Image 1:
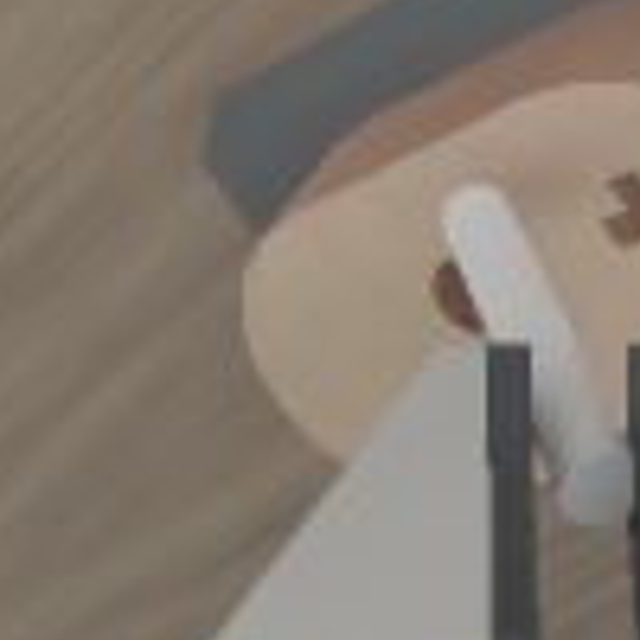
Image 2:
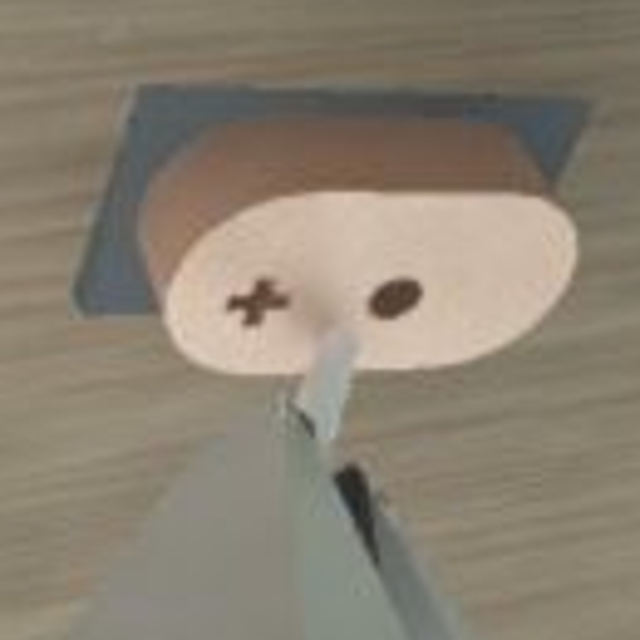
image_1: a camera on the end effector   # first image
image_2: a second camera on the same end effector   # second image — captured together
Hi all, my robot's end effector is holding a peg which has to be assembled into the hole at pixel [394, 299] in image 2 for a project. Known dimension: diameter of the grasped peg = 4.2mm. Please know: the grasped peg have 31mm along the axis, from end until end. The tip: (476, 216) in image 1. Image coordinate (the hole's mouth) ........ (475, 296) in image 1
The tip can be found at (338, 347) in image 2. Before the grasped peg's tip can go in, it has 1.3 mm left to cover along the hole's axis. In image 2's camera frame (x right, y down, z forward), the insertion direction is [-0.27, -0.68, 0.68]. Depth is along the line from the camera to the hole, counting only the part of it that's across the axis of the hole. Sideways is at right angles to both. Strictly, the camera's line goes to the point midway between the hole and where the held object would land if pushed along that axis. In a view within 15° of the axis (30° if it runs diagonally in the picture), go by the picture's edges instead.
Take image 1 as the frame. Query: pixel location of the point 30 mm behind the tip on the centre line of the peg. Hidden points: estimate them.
(596, 479)
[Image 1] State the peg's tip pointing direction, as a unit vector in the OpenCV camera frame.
[-0.20, -0.38, 0.90]
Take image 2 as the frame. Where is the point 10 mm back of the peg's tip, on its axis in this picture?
(322, 397)
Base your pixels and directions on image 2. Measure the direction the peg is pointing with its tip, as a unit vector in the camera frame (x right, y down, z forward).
[0.22, -0.41, 0.89]
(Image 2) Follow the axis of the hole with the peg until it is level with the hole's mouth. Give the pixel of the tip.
(333, 338)
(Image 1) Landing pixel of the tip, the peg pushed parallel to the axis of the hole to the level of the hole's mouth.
(484, 204)
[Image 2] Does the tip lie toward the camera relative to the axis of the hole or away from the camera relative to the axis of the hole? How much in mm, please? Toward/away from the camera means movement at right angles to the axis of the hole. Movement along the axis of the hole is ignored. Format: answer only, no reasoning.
Away, 1.6 mm
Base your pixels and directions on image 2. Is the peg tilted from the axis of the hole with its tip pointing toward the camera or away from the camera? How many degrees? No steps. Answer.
Away, 29°
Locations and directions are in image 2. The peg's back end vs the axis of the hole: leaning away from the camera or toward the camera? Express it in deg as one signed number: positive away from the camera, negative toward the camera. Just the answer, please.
-29
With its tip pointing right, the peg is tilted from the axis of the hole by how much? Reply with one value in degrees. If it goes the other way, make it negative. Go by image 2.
18
